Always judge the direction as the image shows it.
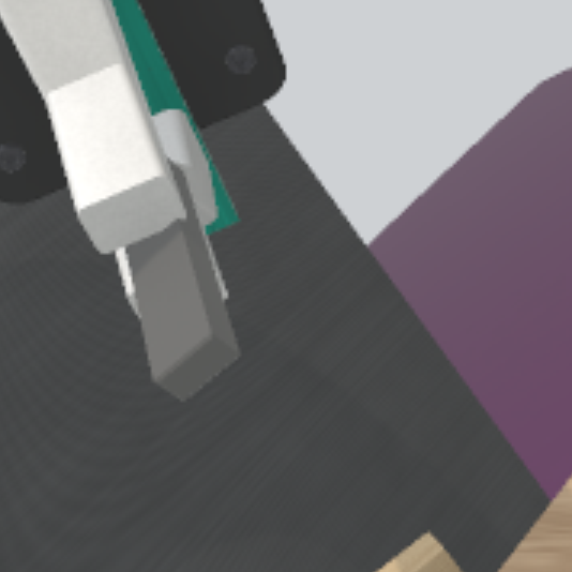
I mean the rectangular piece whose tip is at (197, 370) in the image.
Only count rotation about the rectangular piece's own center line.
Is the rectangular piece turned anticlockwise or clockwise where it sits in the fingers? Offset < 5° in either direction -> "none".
Anticlockwise
